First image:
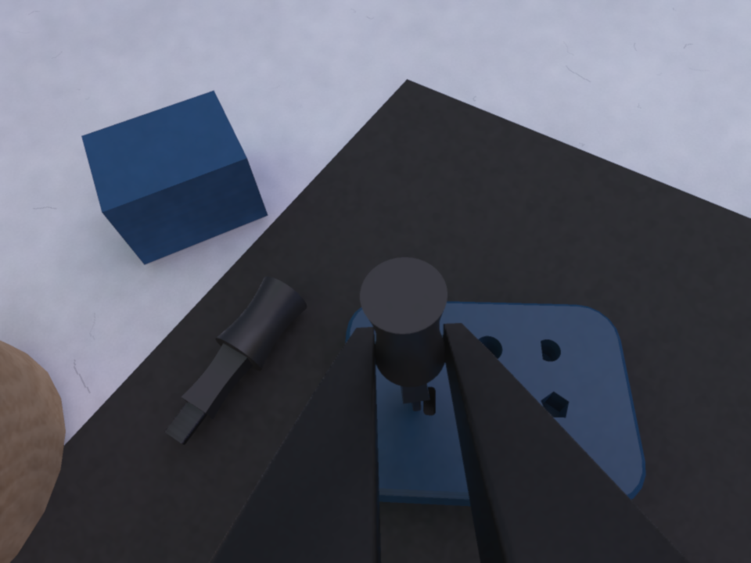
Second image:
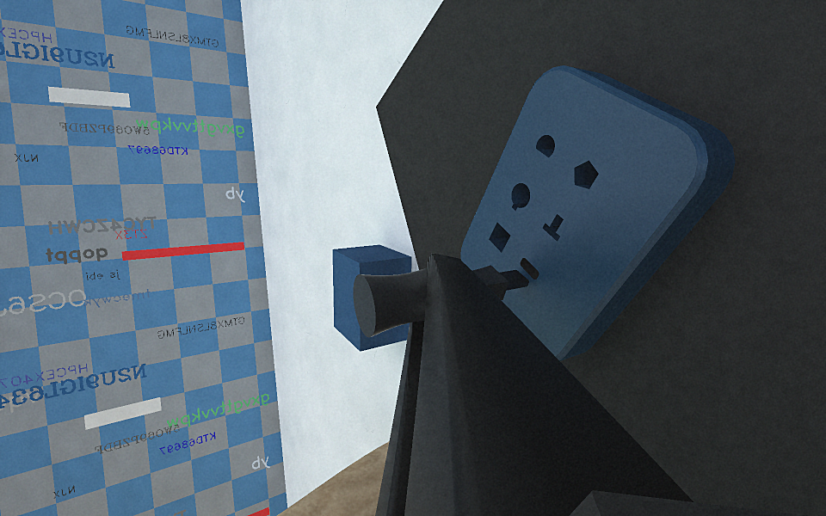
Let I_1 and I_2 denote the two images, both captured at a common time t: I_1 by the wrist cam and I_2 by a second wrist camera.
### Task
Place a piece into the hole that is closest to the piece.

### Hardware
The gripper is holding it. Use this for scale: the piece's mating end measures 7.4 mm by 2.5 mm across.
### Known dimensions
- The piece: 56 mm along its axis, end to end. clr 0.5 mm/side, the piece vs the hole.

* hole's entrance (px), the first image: [429, 400]
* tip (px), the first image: [415, 399]
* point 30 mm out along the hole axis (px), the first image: [435, 362]
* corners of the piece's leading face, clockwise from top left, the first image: [409, 387], [417, 386], [421, 410], [413, 412]
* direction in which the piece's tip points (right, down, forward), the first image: [0.11, 0.56, 0.82]
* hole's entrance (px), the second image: [529, 268]
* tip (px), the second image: [521, 277]
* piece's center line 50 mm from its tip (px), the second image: [385, 301]
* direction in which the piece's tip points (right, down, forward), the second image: [0.90, -0.10, 0.43]
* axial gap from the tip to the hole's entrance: 1 mm
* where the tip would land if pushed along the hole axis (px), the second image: [524, 277]
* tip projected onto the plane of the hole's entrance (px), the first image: [415, 400]

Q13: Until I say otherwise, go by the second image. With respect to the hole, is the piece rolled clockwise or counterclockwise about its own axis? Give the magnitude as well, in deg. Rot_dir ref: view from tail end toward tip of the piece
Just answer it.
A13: counterclockwise, 9.7°

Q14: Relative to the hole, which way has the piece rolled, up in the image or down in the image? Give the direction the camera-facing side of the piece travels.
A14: up

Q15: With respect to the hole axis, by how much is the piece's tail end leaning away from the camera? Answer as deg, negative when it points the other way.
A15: 5.2

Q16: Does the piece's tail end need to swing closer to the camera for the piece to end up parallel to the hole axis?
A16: yes

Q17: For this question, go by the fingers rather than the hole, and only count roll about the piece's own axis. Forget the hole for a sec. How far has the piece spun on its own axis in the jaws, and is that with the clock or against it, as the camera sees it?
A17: 4.5 degrees against the clock

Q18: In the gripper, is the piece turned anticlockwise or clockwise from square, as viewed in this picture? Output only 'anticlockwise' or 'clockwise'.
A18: anticlockwise

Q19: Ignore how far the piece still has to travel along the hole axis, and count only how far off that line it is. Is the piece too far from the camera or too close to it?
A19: Too far from the camera, by 3 mm.

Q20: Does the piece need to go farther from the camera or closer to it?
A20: Closer to the camera, by 3 mm.

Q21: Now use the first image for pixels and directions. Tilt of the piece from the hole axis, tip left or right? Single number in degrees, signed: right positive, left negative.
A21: 4.1

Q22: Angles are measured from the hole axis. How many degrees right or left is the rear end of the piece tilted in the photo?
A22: 4.1° left.
